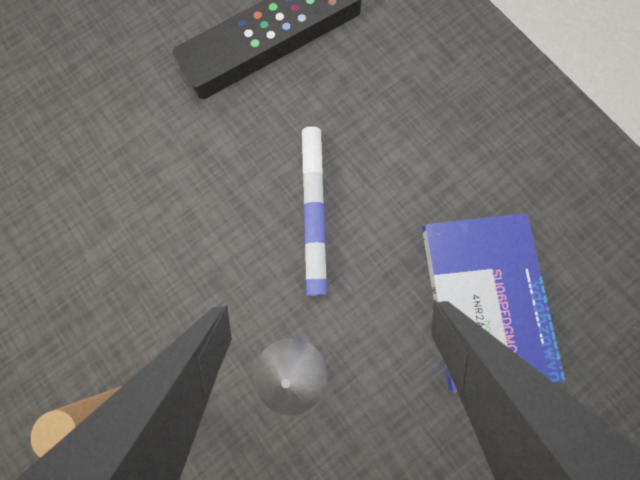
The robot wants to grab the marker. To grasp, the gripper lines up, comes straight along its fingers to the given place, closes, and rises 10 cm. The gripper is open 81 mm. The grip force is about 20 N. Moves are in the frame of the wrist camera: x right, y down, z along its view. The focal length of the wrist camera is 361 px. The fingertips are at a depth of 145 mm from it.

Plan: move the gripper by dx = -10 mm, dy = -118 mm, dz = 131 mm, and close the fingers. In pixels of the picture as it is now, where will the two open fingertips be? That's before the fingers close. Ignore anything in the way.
(259, 129) and (365, 125)

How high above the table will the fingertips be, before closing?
43 mm

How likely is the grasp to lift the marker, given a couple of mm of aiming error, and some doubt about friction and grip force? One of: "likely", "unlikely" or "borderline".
unlikely
